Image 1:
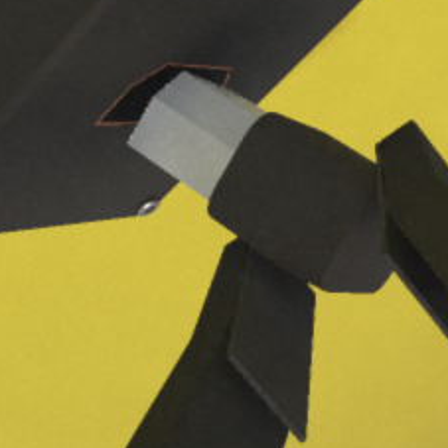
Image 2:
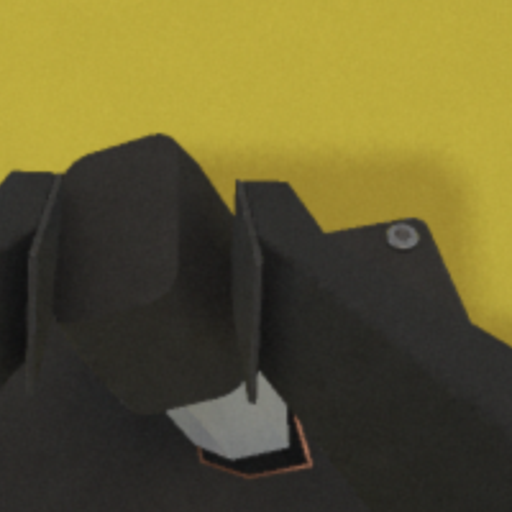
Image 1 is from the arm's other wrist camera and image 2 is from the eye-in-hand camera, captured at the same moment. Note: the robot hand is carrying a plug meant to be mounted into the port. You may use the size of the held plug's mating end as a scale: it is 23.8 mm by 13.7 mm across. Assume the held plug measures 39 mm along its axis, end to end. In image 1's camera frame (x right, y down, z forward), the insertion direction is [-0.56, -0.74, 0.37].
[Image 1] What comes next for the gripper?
Tilt the plug's tail end 19° to the left and 11° further from the camera, pivoting on its tip. Twist it 11° anticlockwise, as seen from its tail end. Then push it straight in.
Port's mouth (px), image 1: (173, 95)
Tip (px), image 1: (187, 117)
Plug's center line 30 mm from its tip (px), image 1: (330, 211)
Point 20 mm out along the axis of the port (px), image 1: (236, 191)
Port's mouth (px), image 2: (239, 400)
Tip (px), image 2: (238, 380)
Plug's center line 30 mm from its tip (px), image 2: (147, 264)
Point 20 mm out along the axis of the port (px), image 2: (236, 313)
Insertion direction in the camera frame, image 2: [0.06, 0.76, 0.64]
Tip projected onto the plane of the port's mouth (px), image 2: (239, 400)
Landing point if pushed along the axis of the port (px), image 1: (173, 95)
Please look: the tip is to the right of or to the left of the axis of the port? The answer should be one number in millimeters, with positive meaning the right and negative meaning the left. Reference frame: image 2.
0.0
